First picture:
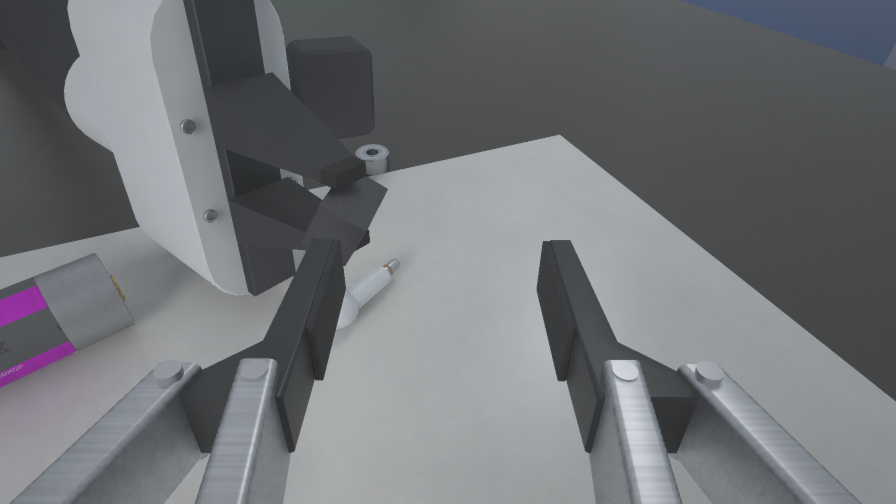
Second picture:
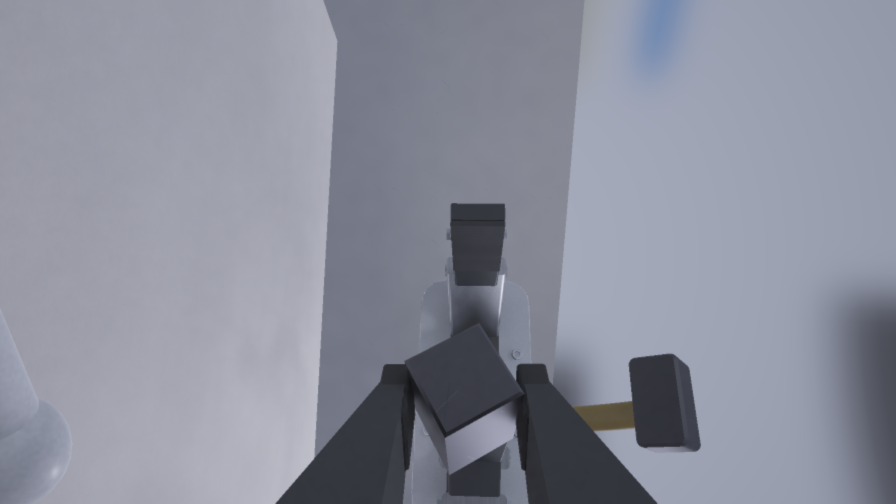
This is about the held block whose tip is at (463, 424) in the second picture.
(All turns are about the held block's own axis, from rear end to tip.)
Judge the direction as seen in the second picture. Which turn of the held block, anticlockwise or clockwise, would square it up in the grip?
Clockwise

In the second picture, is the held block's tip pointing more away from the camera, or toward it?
Away

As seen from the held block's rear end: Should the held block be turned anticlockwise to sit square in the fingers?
No
